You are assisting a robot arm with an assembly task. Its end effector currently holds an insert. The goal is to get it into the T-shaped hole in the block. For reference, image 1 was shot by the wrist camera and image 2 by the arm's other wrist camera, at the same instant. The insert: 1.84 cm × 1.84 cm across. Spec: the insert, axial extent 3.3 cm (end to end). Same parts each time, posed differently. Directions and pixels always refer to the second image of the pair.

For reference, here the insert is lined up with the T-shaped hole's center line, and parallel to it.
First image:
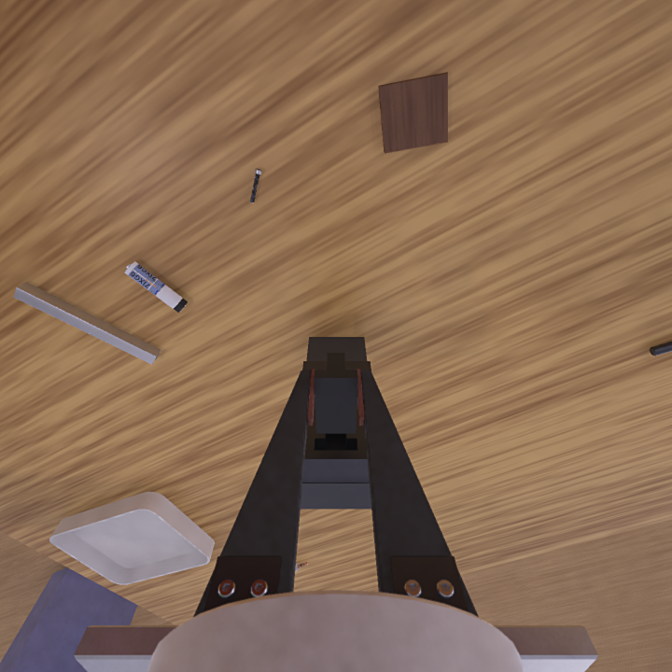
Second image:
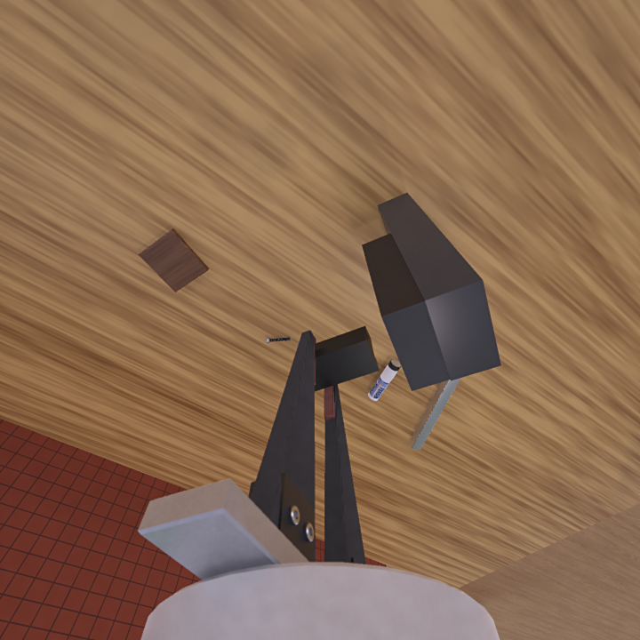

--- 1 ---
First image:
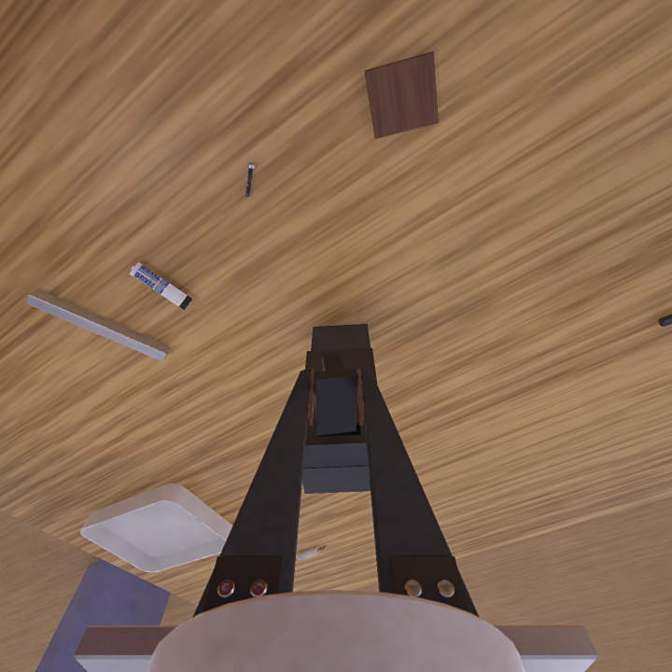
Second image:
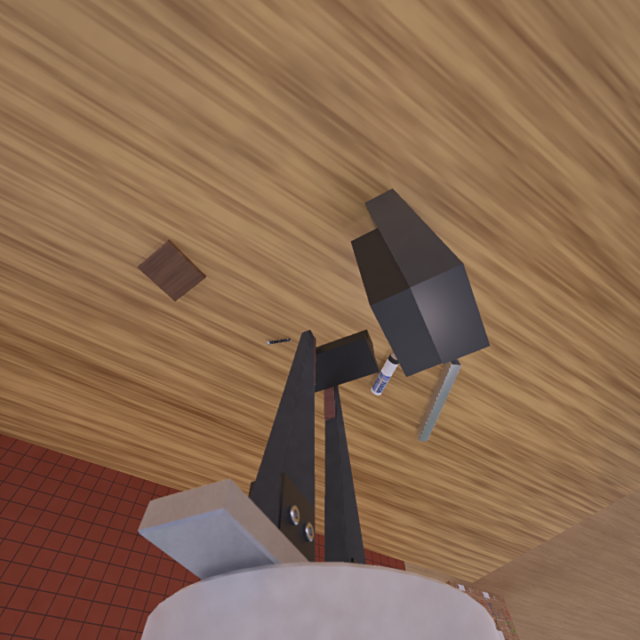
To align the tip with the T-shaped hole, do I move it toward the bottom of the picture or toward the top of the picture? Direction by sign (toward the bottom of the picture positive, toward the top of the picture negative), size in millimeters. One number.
-6

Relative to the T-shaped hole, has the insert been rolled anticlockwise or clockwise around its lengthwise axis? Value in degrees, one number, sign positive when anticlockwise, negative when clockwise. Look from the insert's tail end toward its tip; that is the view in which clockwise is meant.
+9

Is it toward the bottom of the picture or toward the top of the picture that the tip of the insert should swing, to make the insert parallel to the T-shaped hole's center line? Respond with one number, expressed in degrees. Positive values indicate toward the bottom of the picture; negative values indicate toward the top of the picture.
-4

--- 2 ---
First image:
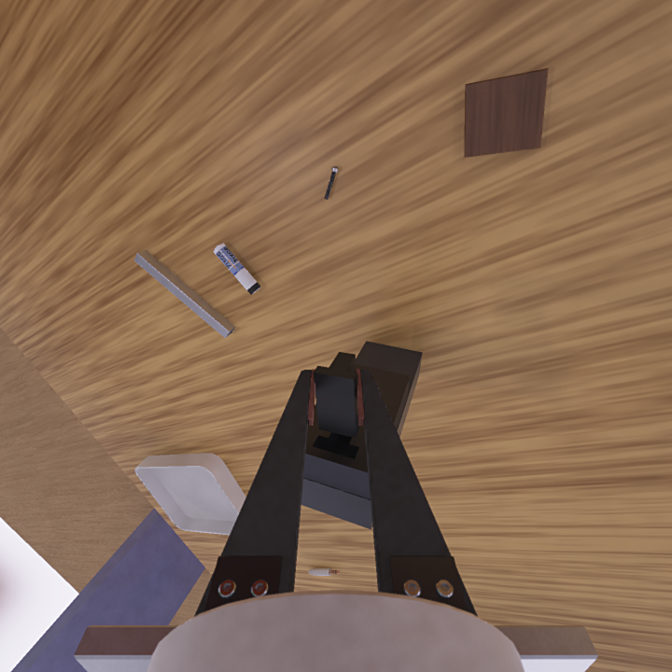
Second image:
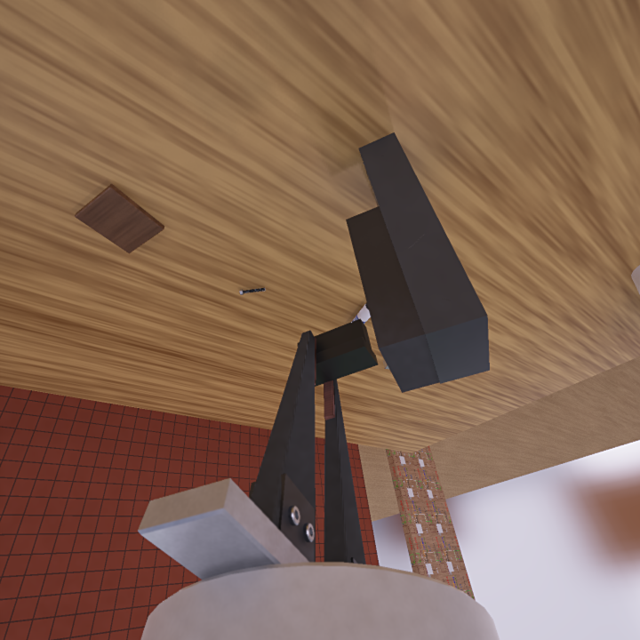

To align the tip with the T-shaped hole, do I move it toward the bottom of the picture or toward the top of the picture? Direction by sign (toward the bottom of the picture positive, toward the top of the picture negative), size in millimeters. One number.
+4

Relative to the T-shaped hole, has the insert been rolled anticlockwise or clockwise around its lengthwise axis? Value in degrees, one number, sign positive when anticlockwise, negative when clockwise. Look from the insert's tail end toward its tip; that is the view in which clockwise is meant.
0

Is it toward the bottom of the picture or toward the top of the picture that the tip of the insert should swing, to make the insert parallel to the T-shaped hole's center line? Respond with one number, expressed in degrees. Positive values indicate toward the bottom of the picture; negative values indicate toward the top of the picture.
+3

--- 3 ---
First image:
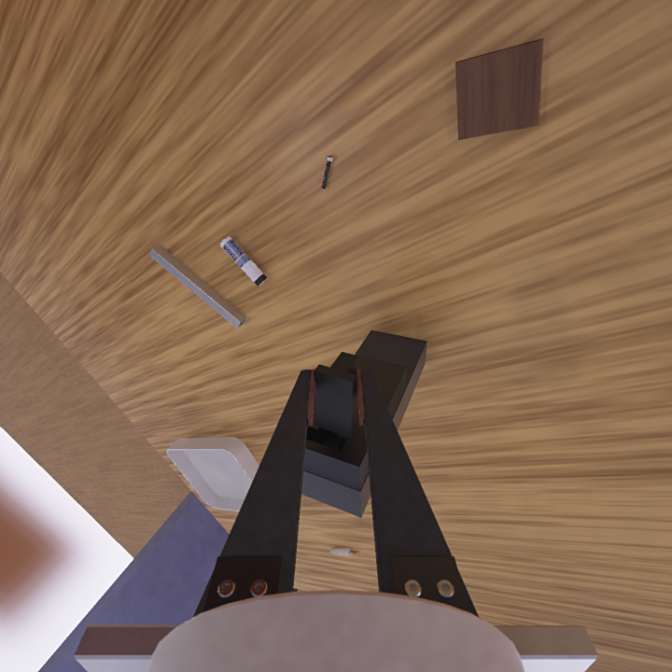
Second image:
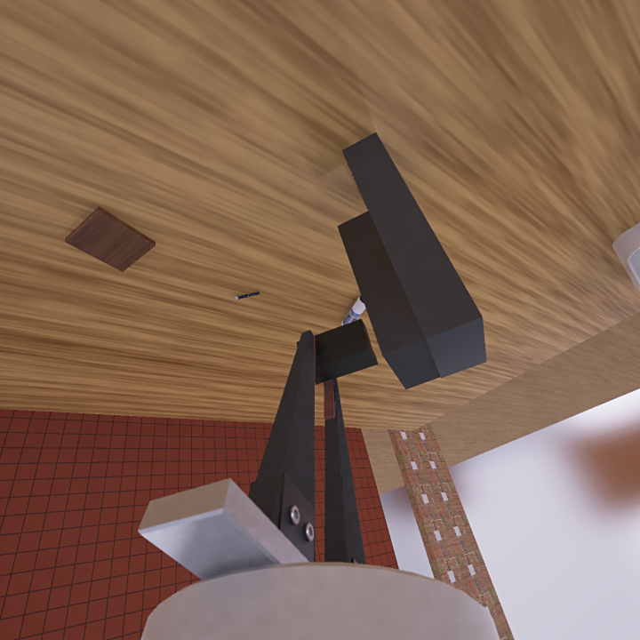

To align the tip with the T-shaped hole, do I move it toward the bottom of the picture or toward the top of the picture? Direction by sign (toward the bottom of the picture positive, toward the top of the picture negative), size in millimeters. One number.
+5

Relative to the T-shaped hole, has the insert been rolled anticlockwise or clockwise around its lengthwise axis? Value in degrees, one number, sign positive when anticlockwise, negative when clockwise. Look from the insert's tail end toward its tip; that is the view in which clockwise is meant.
-1

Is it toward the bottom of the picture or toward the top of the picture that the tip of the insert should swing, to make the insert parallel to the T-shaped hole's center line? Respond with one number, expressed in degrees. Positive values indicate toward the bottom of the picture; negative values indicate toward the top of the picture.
-3

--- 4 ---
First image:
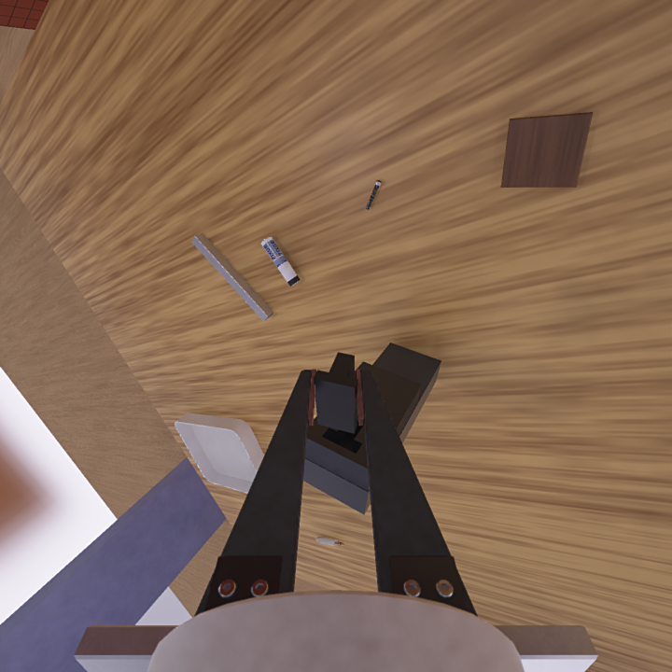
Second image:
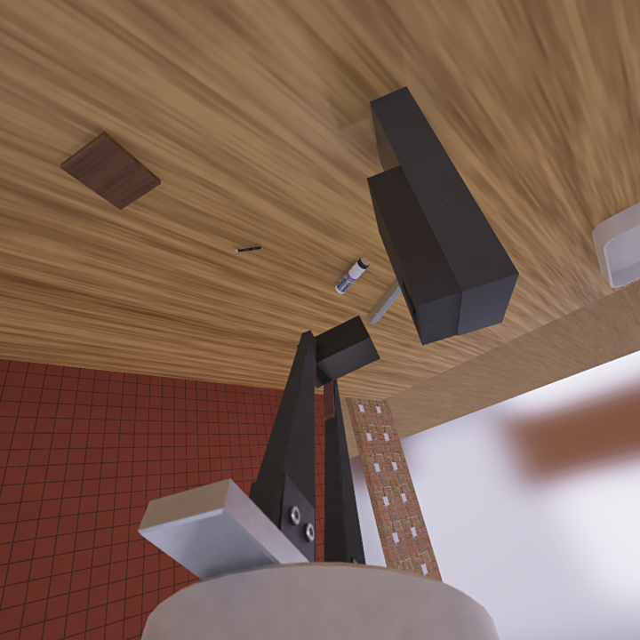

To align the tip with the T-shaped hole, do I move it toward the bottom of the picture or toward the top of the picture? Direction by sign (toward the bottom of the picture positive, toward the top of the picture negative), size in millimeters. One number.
-9

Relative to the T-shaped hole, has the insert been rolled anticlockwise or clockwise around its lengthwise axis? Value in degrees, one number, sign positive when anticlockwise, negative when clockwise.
+12

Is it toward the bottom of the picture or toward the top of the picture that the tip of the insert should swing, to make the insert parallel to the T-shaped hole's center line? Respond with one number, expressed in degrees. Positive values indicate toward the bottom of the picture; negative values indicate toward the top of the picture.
+8
